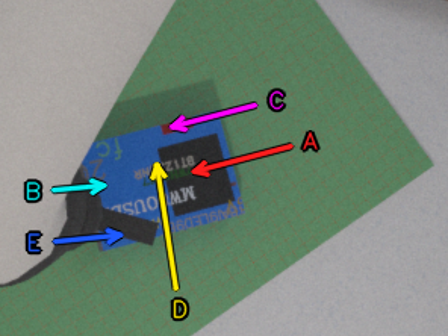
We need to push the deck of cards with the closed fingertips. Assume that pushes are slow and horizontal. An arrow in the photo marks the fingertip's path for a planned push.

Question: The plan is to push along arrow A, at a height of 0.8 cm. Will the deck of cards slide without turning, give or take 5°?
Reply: Yes
